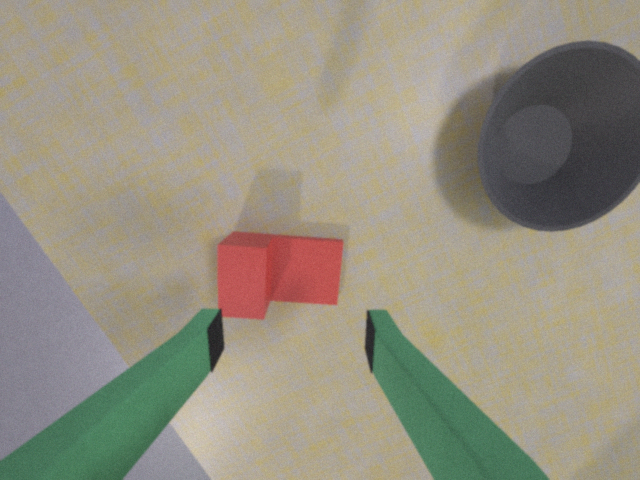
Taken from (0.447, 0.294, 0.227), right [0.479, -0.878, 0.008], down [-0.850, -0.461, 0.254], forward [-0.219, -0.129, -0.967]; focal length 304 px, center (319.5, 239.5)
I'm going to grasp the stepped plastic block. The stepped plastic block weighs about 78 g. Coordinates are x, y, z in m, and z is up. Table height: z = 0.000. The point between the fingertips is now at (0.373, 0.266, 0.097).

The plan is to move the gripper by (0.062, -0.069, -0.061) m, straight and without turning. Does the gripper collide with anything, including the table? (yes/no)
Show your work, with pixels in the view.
Path of the gripper's tip: (294, 328) to (439, 249)
Height above the table: 0.097 m to 0.036 m
Nothing is in the way.
Answer: no

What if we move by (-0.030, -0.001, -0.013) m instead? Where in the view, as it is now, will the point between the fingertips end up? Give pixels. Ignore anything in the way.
(272, 359)

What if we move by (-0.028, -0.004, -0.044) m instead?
(285, 329)

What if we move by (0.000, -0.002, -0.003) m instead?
(298, 327)
